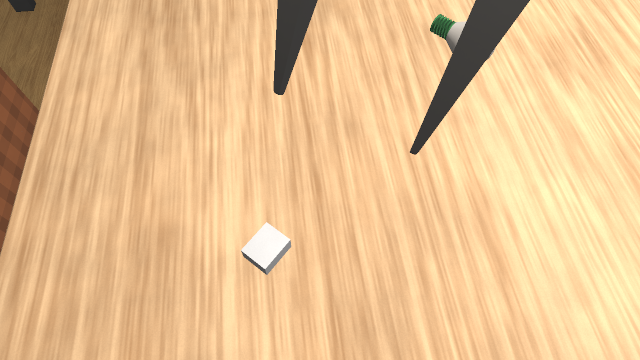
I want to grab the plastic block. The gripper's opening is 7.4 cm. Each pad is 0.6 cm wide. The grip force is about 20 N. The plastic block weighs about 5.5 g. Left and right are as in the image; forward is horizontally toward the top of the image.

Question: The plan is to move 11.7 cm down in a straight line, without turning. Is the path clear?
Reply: No.
